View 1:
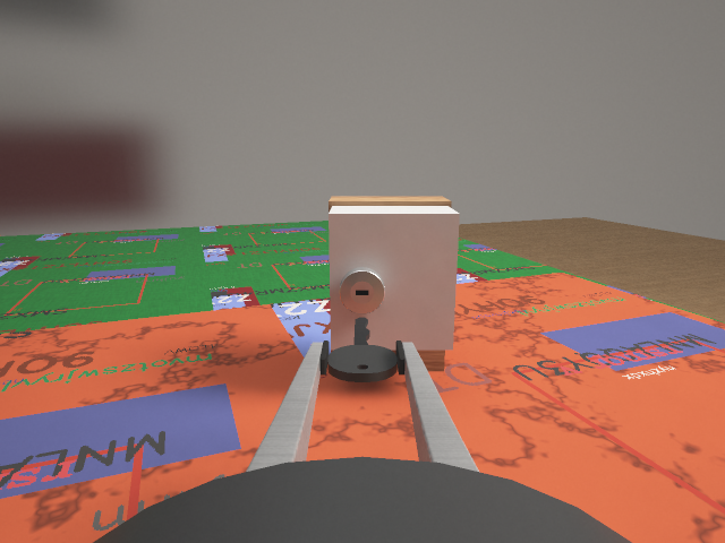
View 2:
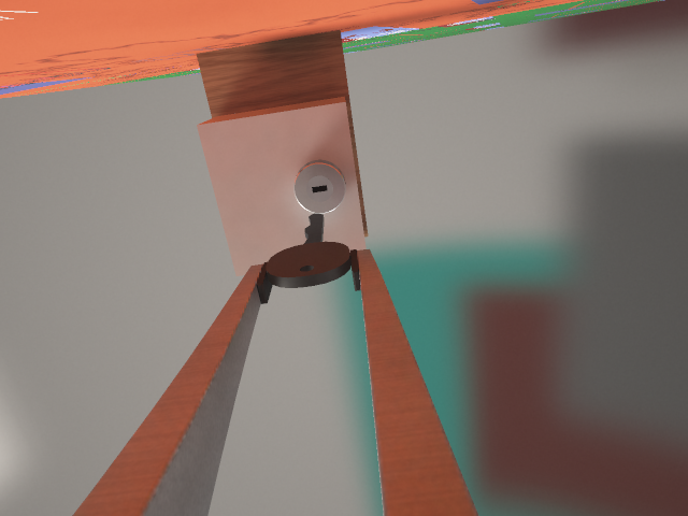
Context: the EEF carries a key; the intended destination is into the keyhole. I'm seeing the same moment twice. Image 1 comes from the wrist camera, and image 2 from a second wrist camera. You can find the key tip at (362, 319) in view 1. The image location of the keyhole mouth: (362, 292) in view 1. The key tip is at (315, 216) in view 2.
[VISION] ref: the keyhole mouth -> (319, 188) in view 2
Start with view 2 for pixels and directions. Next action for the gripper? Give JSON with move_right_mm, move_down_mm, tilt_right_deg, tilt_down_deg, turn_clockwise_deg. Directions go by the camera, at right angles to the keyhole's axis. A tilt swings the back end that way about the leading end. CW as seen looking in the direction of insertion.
{"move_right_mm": 0.1, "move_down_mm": 0.1, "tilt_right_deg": 0, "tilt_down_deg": 0, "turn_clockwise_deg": 0}
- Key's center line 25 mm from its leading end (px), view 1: (362, 340)
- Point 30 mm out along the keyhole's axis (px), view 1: (362, 310)
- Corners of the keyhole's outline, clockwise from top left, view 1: (355, 290), (368, 290), (368, 295), (355, 295)
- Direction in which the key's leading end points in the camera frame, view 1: [0.00, -0.24, 0.97]
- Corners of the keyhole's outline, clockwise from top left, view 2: (311, 187), (326, 185), (327, 190), (312, 192)
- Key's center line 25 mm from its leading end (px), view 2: (312, 238)
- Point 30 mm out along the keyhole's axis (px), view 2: (317, 207)
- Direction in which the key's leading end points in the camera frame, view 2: [-0.02, -0.39, 0.92]
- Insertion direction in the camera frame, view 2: [-0.01, -0.39, 0.92]
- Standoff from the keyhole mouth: 42.3 mm
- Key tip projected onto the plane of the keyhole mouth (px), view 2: (319, 188)
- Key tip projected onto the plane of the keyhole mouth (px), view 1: (362, 292)
